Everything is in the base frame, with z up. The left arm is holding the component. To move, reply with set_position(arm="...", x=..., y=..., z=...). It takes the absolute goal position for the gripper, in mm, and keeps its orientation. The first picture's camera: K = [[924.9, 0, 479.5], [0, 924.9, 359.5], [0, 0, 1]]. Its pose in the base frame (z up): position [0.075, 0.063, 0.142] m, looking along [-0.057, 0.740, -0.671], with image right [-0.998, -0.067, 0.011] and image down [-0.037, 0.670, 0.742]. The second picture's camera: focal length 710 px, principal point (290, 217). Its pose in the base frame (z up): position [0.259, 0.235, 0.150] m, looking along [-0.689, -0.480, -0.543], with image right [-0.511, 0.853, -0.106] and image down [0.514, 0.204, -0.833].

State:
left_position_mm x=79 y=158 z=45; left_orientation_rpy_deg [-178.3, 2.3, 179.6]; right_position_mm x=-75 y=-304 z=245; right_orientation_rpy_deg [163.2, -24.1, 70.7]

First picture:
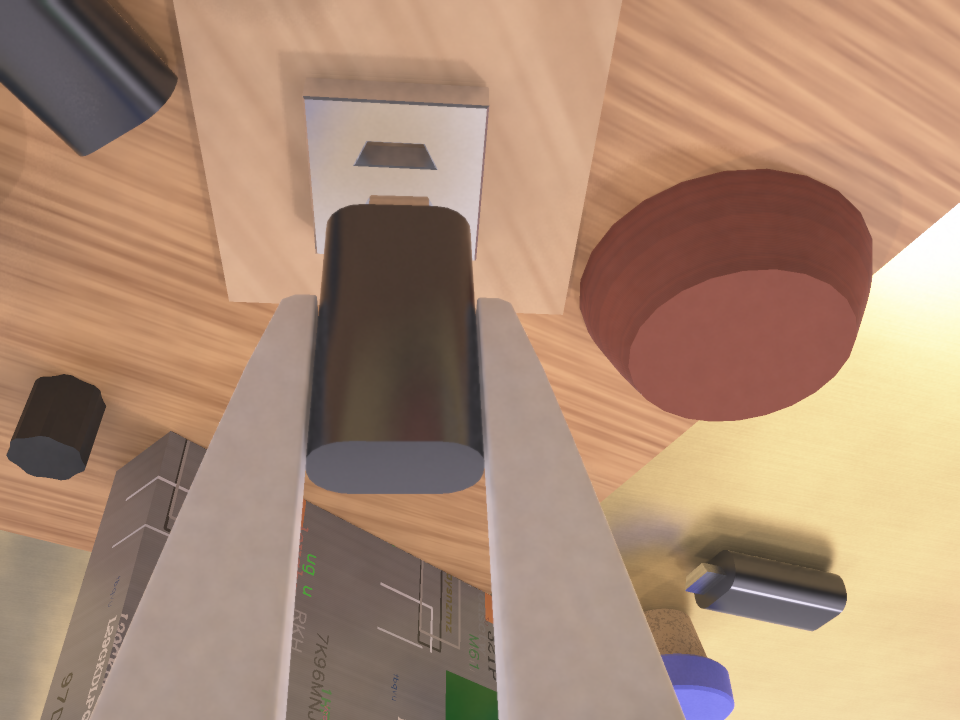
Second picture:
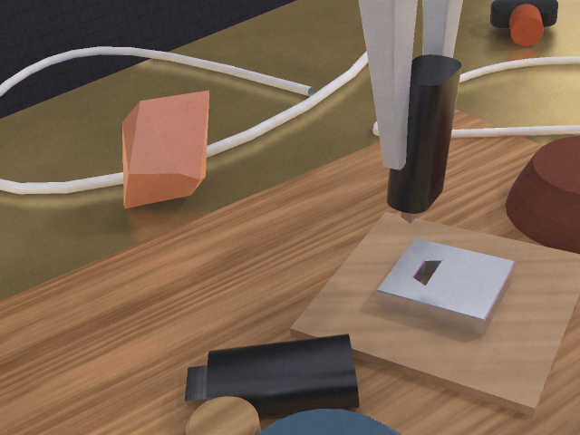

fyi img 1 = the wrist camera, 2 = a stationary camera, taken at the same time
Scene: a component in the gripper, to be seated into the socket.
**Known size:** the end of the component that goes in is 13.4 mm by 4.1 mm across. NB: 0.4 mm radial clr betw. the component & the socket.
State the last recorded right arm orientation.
[163.2, -24.1, 70.7]
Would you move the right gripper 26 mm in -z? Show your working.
Now at x=-75 y=-304 z=245
Move by x=0 y=0 z=-26
x: -75 + 0 = -75
y: -304 + 0 = -304
z: 245 - 26 = 219
Answer: set_position(arm="right", x=-75, y=-304, z=219)
